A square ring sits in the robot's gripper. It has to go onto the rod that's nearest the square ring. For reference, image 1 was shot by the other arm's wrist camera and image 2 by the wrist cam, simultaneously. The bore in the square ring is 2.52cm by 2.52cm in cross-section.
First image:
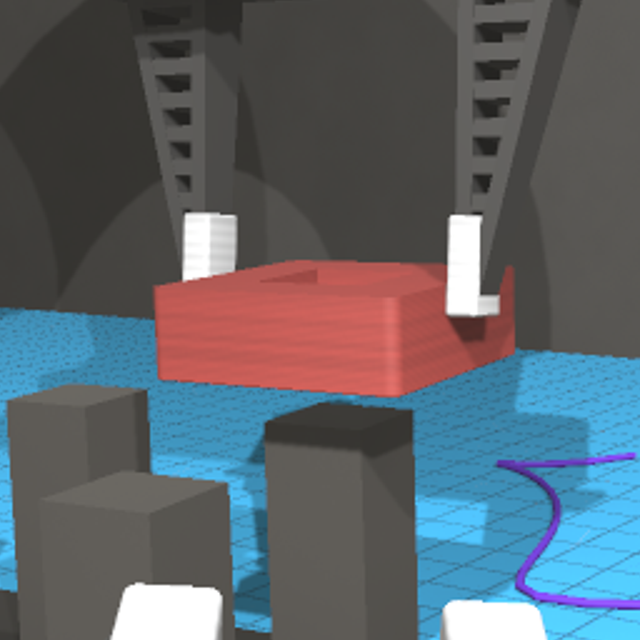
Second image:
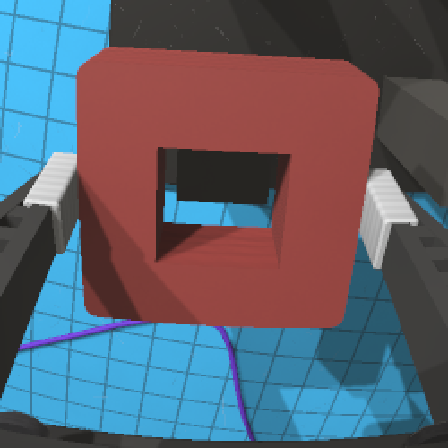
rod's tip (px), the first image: (339, 415)
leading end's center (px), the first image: (341, 366)
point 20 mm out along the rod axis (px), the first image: (336, 321)
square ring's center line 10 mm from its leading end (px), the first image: (340, 318)
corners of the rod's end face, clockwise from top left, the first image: (263, 422), (320, 402), (413, 409), (360, 430)
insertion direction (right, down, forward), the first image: [0.03, 0.99, 0.14]
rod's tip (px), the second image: (224, 160)
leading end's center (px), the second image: (220, 176)
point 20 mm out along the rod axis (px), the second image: (225, 193)
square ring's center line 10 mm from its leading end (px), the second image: (220, 193)
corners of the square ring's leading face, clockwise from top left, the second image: (98, 45), (356, 61), (327, 282), (101, 271)
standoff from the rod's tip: 10.6 mm
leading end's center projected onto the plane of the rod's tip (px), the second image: (220, 159)
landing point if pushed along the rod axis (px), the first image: (343, 416)
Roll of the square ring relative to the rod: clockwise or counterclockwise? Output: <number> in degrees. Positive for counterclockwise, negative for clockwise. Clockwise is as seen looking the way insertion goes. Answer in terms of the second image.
0.0
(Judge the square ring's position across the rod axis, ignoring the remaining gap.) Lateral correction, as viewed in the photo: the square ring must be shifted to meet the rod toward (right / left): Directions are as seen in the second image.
Right
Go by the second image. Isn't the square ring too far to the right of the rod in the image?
No
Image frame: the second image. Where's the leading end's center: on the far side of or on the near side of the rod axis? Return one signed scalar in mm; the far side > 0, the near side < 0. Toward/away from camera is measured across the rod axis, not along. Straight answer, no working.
-0.2
